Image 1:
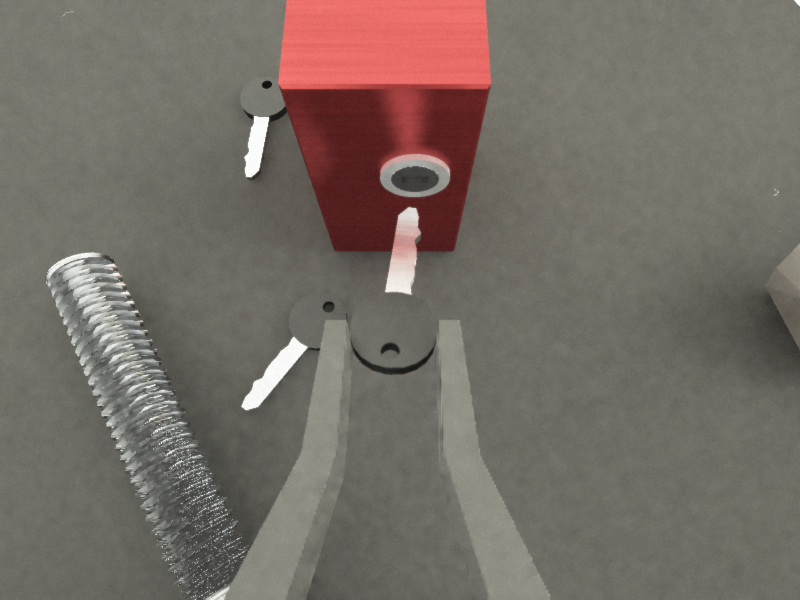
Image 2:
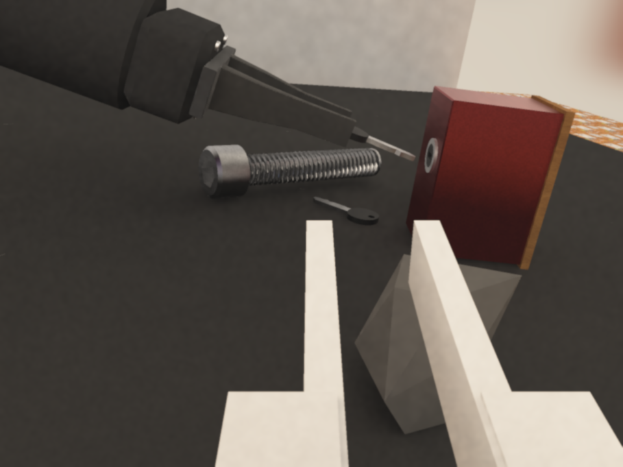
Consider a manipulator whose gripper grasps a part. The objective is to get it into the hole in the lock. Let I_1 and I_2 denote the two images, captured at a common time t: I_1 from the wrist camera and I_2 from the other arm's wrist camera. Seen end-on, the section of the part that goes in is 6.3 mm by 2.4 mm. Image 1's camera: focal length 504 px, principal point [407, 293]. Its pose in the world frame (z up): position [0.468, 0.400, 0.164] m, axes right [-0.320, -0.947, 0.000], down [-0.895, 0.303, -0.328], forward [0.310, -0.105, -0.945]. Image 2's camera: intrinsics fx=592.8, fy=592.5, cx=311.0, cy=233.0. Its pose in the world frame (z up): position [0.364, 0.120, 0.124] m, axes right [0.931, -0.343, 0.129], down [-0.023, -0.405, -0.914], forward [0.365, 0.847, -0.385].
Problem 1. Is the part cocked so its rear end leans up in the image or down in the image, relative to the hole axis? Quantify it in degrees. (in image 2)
Up, 16°
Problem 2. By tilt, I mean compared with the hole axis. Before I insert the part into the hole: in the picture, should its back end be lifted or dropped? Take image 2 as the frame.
Dropped
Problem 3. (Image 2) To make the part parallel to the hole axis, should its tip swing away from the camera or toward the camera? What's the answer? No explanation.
Away
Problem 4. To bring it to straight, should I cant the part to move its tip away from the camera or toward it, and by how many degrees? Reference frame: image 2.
Tip away from the camera, 3°
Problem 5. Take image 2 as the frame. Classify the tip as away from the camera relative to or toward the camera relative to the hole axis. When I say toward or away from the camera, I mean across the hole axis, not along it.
Away
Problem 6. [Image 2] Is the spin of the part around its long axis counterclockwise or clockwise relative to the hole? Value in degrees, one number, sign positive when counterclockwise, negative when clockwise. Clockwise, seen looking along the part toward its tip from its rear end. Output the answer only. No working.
0
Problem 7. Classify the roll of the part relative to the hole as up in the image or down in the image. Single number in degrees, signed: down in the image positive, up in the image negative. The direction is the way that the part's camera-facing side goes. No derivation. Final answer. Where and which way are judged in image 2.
0
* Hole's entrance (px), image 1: [415, 179]
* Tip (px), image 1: [412, 211]
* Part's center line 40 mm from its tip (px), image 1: [391, 349]
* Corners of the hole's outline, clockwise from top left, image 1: [401, 176], [428, 176], [428, 182], [401, 182]
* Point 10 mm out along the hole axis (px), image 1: [415, 214]
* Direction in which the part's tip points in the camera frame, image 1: [0.12, -0.82, 0.55]
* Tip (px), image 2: [414, 158]
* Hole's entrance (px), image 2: [429, 155]
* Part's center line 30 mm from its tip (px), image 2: [361, 136]
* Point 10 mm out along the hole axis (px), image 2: [410, 153]
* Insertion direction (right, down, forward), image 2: [0.99, 0.11, 0.07]
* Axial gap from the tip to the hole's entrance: 7.5 mm
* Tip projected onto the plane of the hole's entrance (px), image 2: [428, 160]
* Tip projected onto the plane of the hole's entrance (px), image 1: [412, 185]
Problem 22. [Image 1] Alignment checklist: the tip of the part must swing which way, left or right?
left
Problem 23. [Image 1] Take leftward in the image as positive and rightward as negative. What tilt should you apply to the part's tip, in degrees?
7°
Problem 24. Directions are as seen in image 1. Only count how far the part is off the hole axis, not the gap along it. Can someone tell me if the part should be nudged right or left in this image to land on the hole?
It should be nudged right.
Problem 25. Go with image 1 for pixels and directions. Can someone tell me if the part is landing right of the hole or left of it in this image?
It's landing left of it.
